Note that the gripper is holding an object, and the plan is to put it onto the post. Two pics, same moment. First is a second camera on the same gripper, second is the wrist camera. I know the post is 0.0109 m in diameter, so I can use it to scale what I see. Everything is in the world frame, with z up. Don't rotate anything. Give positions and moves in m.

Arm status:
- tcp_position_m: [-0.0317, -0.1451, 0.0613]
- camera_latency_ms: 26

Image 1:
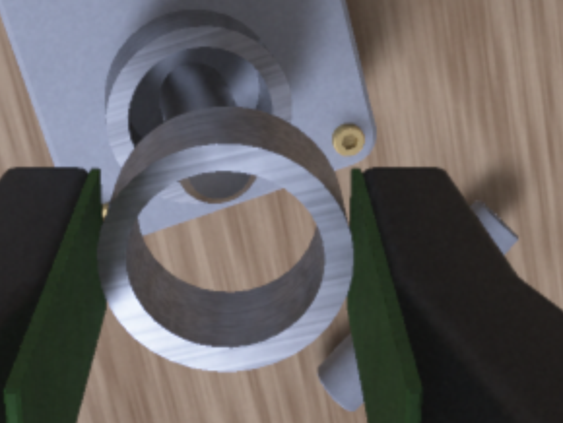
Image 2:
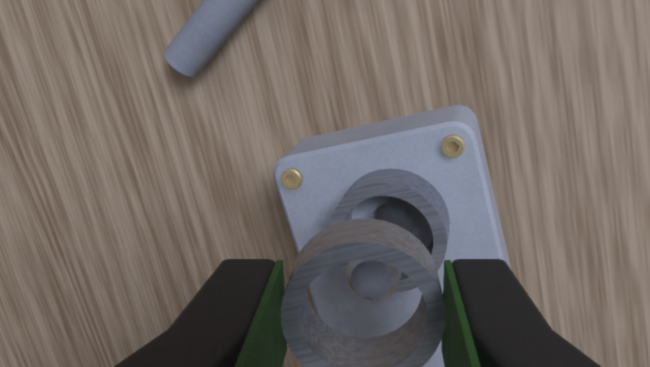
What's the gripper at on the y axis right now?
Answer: -0.1451
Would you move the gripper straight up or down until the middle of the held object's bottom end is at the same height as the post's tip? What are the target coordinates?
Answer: [-0.0317, -0.1451, 0.0544]
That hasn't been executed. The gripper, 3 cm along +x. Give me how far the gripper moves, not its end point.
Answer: [0.0300, 0.0000, 0.0000]
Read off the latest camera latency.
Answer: 26 ms
